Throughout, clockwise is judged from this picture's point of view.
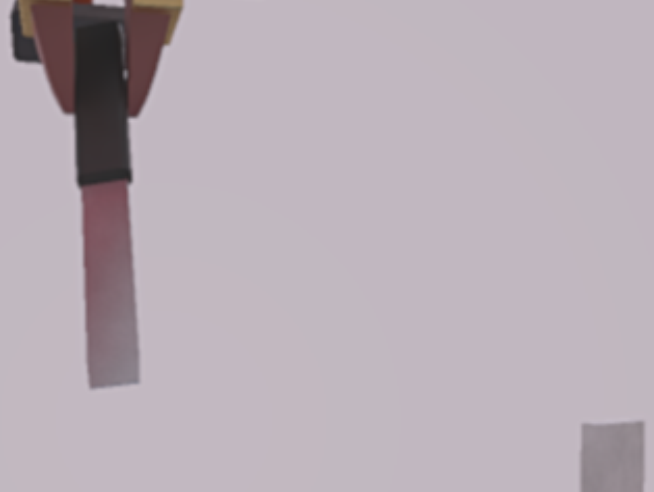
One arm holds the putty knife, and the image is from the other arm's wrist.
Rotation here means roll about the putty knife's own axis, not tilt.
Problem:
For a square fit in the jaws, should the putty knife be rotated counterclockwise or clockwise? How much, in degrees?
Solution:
16° clockwise
